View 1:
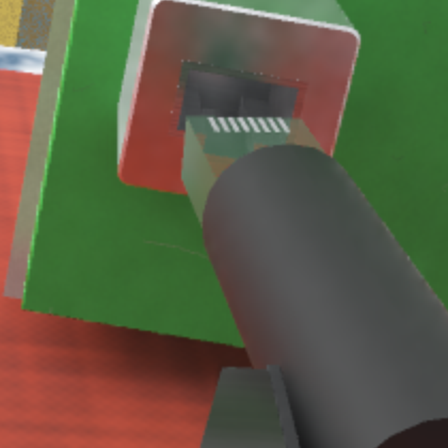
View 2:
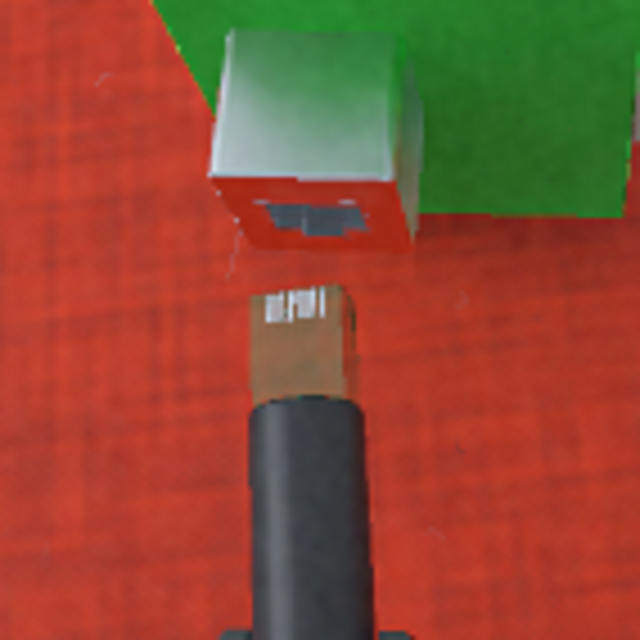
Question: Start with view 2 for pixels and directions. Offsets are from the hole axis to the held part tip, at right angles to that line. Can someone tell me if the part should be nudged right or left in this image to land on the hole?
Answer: It should be nudged right.
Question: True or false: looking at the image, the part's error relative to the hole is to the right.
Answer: False
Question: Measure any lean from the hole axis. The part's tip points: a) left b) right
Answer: a
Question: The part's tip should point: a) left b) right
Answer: b
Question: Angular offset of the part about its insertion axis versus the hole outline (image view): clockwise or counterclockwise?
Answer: counterclockwise
